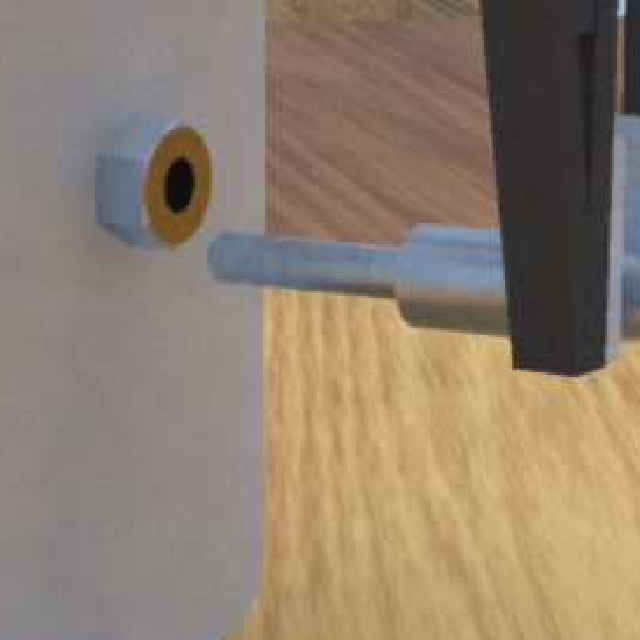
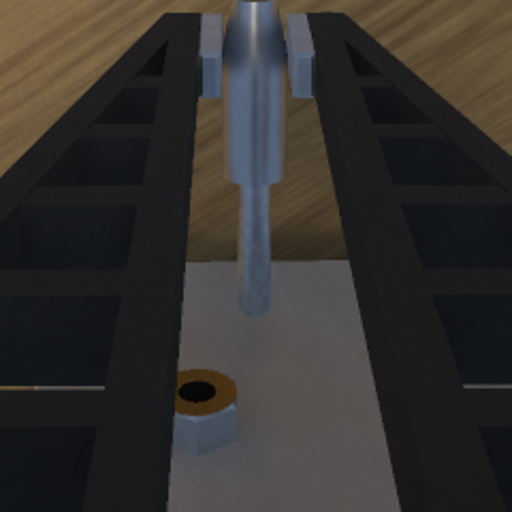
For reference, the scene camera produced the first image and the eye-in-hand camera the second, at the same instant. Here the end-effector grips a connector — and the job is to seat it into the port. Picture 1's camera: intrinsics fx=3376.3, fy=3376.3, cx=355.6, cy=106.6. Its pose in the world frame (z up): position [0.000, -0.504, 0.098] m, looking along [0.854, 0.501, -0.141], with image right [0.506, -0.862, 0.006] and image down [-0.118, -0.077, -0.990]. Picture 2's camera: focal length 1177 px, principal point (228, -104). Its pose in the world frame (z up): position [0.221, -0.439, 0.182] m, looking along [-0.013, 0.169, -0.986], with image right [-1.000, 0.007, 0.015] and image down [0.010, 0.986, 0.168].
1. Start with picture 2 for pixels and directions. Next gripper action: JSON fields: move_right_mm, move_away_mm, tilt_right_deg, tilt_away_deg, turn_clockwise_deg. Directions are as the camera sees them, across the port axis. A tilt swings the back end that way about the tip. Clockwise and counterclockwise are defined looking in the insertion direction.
{"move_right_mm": -6.9, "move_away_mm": -3.9, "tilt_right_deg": 0, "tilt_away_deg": 1, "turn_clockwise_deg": 0}

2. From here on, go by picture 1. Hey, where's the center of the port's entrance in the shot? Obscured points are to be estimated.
(178, 185)

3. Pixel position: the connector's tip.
(217, 255)

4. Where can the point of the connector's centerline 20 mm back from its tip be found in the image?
(444, 278)

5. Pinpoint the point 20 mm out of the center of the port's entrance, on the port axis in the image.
(395, 208)

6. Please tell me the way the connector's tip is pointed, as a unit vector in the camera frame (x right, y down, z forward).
[-0.86, -0.06, 0.51]

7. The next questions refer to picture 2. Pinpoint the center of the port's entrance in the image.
(197, 391)

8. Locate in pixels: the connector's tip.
(254, 311)

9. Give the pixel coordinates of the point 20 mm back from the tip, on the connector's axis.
(254, 156)

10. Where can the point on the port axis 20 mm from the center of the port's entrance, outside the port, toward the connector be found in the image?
(195, 235)

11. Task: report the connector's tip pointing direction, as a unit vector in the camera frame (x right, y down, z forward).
[0.00, 0.98, 0.18]

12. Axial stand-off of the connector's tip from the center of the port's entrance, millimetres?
8.2 mm

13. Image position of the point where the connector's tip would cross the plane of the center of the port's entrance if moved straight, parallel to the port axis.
(254, 373)

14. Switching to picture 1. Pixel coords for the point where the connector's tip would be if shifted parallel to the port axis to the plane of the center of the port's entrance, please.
(129, 245)

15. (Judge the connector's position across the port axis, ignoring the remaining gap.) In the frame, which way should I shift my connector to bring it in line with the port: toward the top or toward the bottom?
top

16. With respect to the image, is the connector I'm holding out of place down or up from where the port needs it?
down
